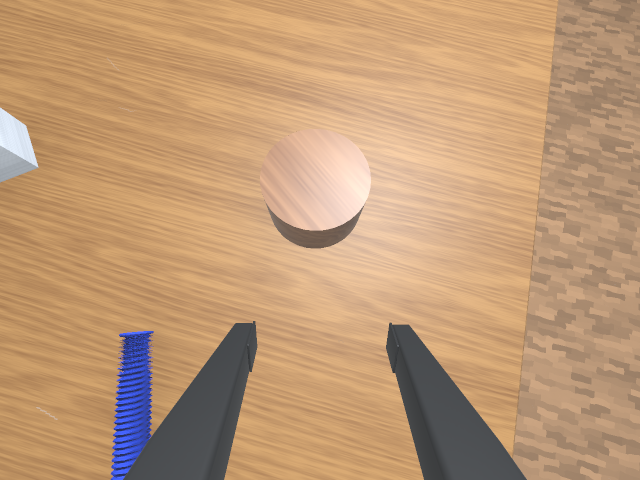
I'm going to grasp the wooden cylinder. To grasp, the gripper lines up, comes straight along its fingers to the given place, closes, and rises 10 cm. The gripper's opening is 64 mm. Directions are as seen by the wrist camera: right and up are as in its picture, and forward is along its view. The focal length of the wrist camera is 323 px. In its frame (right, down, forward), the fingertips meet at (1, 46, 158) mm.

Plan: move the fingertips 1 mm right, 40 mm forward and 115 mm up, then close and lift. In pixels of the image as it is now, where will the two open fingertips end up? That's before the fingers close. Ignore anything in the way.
(271, 125) and (376, 127)

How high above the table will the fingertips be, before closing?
57 mm

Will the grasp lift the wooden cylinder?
No

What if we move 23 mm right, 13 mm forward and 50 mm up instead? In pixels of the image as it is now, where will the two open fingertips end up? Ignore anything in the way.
(305, 232) and (426, 233)

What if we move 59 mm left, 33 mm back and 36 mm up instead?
(86, 264) and (253, 266)

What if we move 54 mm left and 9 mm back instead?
(135, 339) and (275, 340)

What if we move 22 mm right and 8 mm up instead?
(301, 318) and (431, 319)

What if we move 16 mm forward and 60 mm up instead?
(262, 212) and (381, 214)

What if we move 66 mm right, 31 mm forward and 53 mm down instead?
(379, 410) and (488, 410)

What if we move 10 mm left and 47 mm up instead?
(236, 236) and (367, 238)
